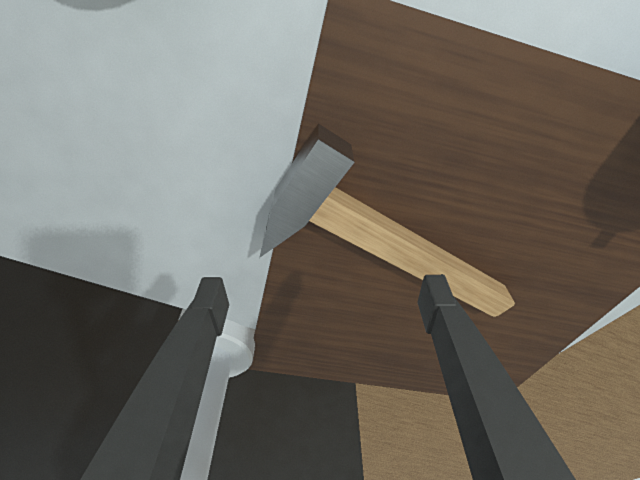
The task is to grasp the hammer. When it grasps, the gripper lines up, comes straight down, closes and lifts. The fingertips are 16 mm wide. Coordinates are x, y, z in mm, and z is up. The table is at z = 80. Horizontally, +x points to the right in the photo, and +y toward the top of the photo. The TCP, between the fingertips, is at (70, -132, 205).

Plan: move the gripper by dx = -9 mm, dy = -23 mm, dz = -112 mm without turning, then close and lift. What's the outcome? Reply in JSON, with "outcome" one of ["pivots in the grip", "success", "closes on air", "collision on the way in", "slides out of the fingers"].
{"outcome": "success"}
